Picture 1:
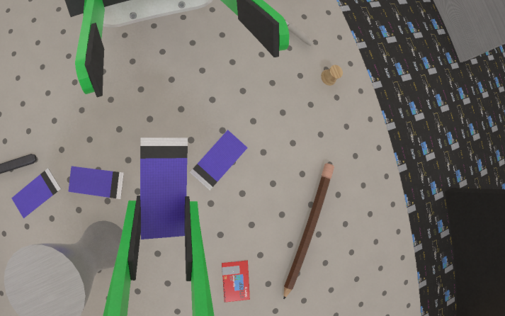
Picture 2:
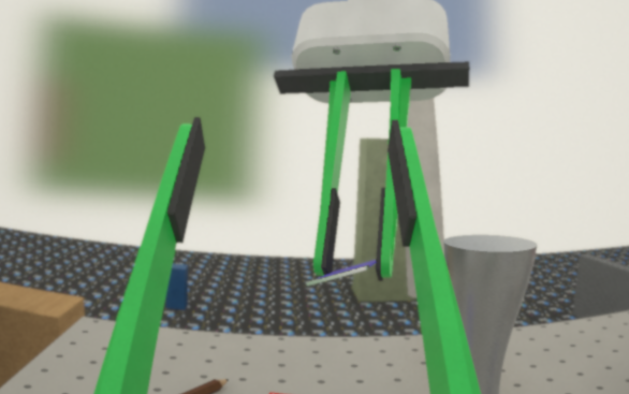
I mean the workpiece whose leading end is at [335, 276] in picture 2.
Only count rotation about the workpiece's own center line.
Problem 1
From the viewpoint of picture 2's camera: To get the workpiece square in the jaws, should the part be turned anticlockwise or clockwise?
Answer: Clockwise
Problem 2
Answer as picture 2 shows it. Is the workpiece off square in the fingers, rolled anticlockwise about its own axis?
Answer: Yes
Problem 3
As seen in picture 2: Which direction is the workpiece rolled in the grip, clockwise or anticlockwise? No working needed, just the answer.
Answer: Anticlockwise
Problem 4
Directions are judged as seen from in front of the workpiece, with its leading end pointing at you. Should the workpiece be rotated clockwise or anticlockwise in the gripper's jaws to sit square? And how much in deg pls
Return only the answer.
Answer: Clockwise, 17°
